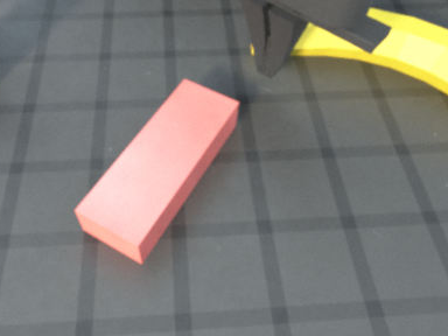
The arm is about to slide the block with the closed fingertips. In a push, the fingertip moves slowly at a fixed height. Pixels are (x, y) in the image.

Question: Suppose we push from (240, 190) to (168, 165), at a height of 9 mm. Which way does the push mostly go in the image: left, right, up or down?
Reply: left

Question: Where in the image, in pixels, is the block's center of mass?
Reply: (165, 163)

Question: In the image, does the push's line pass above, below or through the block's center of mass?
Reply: Through it

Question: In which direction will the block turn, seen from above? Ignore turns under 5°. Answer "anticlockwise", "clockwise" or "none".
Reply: none
